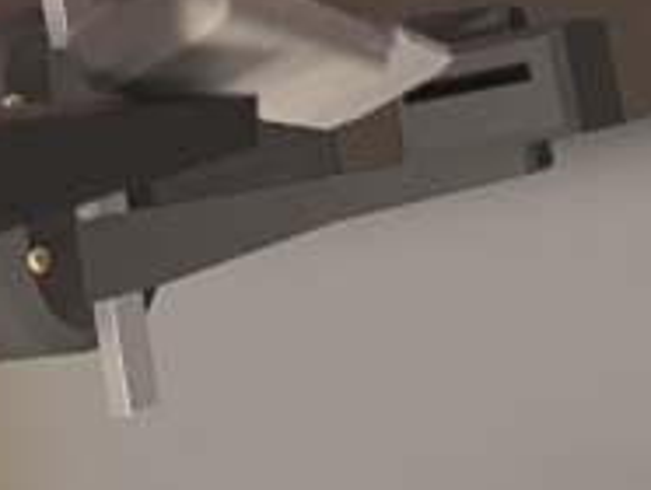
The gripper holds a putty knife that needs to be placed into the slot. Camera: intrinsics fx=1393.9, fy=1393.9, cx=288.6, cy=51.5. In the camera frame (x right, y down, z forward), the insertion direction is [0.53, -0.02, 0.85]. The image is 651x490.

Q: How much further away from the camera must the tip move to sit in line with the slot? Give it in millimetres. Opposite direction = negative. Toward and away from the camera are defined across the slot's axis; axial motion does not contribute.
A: -4
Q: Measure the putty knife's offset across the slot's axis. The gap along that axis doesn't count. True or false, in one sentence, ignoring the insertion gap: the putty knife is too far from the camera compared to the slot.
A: True, it is too far from the camera.
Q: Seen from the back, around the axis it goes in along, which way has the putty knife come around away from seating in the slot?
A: Counterclockwise
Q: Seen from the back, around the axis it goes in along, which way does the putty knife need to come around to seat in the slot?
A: Clockwise
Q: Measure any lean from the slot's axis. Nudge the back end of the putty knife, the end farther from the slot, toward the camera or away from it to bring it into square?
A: Away from it
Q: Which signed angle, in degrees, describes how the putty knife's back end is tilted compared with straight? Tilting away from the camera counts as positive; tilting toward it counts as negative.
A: -13°
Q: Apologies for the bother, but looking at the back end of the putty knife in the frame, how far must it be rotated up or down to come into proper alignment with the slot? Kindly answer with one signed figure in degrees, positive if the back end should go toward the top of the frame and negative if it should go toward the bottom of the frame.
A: -6°
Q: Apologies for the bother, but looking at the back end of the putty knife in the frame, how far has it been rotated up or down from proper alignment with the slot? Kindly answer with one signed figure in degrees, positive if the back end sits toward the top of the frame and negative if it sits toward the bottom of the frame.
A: +6°
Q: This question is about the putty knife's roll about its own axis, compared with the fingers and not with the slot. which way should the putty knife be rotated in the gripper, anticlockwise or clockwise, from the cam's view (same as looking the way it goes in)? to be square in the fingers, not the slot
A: clockwise
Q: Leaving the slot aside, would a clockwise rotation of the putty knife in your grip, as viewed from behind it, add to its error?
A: No
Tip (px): x=398, y=91
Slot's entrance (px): x=464, y=83
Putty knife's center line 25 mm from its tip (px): x=356, y=80
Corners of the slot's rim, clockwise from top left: x=401, y=86, x=528, y=60, x=532, y=80, x=404, y=105
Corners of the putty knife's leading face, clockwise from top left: x=357, y=111, x=437, y=66, x=440, y=72, x=360, y=116
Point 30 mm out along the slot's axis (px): x=386, y=91
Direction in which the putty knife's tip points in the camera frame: [0.34, 0.10, 0.94]
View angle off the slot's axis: 25°
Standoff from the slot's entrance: 19 mm
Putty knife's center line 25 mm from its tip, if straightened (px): x=323, y=99
